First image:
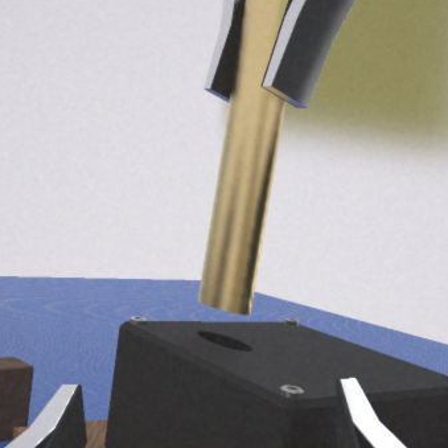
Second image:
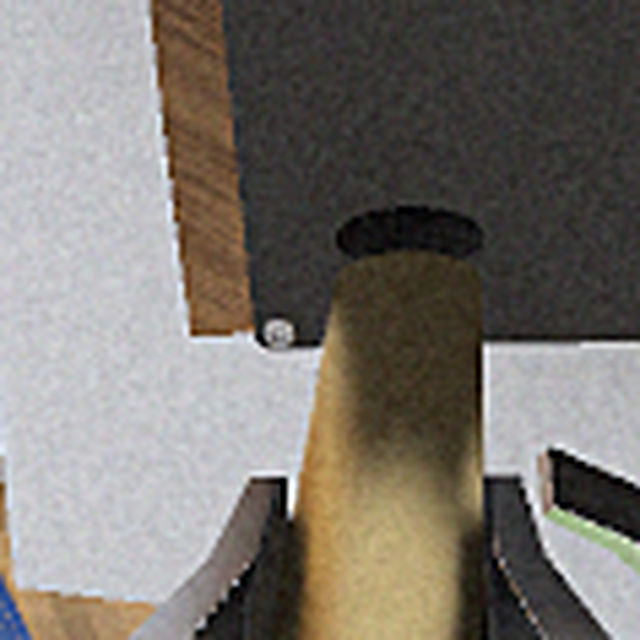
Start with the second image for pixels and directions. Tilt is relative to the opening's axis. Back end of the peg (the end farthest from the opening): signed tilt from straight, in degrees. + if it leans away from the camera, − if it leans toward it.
-2°
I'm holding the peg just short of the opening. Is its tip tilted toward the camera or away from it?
Away from the camera.
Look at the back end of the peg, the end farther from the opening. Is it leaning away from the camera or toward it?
Toward it
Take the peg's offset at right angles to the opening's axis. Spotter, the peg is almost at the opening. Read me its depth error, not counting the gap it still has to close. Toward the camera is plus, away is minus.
-2.4 mm
